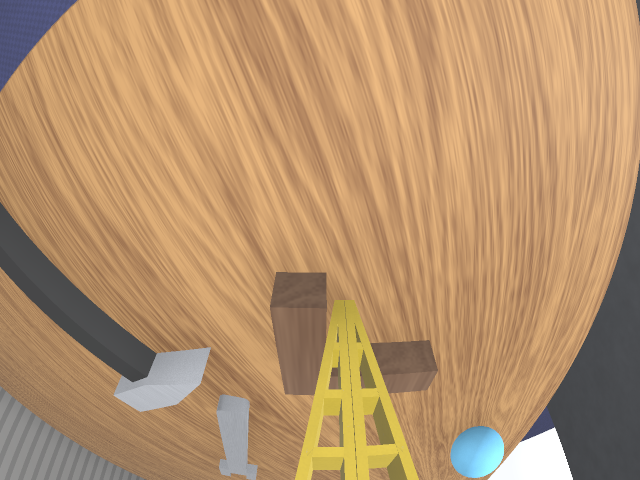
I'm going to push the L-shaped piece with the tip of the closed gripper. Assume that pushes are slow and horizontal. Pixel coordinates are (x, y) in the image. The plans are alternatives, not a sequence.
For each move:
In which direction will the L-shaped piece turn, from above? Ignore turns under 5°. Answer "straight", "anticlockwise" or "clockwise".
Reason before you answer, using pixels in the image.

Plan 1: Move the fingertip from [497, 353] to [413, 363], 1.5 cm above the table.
Center of mass: [339, 356]
Looking along the push, its line passes 0.2 cm left of the center of mass.
That leaves almost no lever to turn it.
Answer: straight

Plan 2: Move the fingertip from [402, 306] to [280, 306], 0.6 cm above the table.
Center of mass: [339, 356]
Looking along the push, its line passes 3.2 cm right of the center of mass.
Pushing on the right turns it counterclockwise.
Answer: anticlockwise

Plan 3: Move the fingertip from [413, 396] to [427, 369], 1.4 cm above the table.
Center of mass: [339, 356]
Looking along the push, its line passes 4.8 cm right of the center of mass.
Pushing on the right turns it counterclockwise.
Answer: anticlockwise

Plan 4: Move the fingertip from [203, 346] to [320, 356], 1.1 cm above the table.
Center of mass: [339, 356]
Looking along the push, its line passes 0.1 cm left of the center of mass.
That leaves almost no lever to turn it.
Answer: straight

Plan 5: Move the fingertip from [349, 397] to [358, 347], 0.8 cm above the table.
Center of mass: [339, 356]
Looking along the push, its line passes 0.9 cm right of the center of mass.
Pushing on the right turns it counterclockwise.
Answer: anticlockwise

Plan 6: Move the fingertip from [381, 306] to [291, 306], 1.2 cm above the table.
Center of mass: [339, 356]
Looking along the push, its line passes 3.9 cm right of the center of mass.
Pushing on the right turns it counterclockwise.
Answer: anticlockwise
